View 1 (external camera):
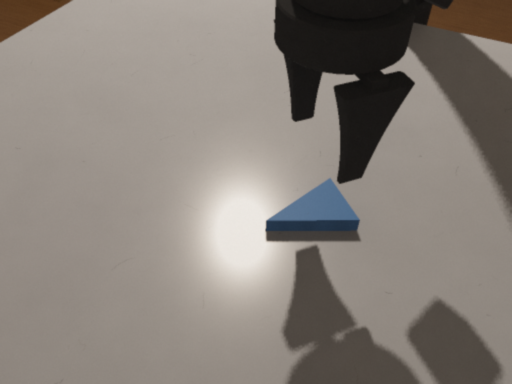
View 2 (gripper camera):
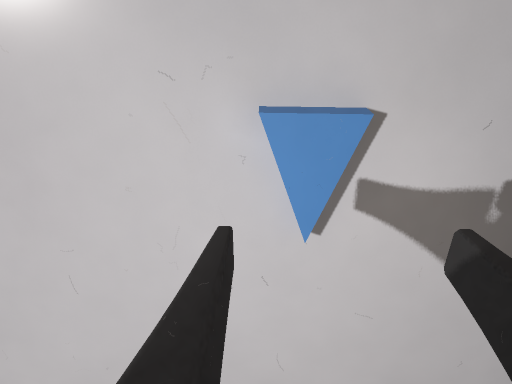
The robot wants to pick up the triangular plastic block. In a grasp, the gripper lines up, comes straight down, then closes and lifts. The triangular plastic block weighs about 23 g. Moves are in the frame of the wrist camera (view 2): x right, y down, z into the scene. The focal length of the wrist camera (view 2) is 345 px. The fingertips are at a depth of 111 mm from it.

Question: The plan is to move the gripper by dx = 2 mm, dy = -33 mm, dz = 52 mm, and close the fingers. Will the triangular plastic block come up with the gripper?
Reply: No.

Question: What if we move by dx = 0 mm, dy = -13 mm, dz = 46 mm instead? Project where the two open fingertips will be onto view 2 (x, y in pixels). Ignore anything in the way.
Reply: (239, 203) and (392, 205)

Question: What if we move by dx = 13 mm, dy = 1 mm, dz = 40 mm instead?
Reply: (269, 234) and (428, 237)

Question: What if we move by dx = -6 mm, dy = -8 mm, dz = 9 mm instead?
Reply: (218, 221) and (417, 223)

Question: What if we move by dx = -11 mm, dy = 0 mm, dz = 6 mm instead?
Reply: (201, 244) and (404, 247)
